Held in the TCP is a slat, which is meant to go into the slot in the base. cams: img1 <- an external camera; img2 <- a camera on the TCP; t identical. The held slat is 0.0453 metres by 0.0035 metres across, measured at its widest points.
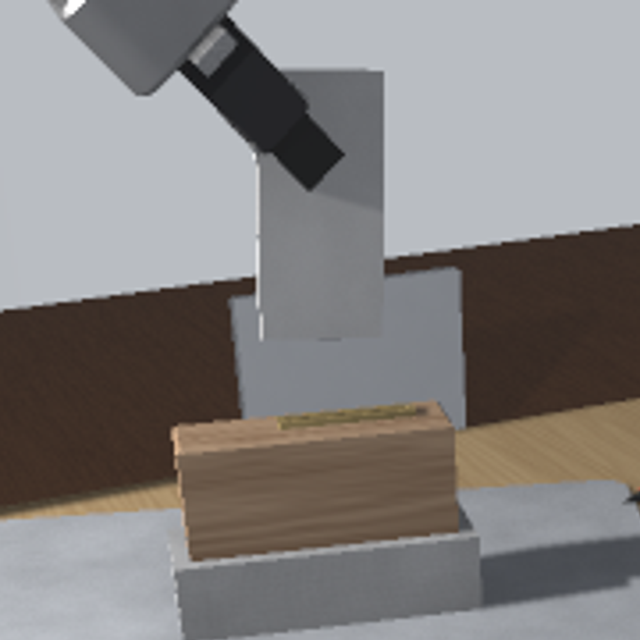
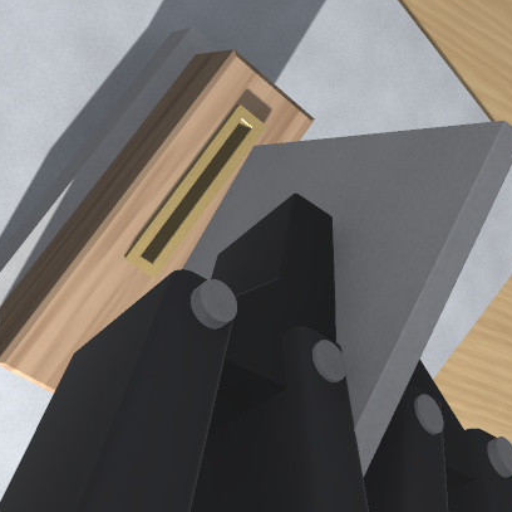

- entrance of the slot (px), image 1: (346,413)
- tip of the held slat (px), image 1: (321,338)
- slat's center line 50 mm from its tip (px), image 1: (320,193)
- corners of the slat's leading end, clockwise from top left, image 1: (259,338), (380,336), (382,337), (261,340)
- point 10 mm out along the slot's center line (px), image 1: (344,386)
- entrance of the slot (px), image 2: (198,190)
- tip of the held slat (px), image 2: (211,232)
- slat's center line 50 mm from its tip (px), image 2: (291,259)
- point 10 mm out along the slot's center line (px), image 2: (208,196)
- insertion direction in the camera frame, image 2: [-0.42, -0.10, 0.90]
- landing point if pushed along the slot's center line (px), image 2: (181,210)
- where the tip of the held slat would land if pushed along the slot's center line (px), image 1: (327,414)

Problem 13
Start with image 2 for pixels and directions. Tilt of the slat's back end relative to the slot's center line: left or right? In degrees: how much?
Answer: left, 1°

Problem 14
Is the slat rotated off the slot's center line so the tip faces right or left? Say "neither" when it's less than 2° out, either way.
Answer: neither

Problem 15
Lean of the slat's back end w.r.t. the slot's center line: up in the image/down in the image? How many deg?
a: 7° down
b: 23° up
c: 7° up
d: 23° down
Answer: c

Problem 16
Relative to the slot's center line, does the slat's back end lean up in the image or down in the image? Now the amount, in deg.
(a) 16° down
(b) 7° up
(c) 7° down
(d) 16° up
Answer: b

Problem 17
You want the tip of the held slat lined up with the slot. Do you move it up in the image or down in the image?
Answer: up

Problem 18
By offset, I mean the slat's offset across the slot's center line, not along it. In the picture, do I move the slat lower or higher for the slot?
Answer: Move it higher in the picture.

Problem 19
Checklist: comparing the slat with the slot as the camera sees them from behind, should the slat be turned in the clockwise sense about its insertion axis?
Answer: Yes

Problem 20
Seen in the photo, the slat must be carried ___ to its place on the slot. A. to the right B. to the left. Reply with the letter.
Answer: A
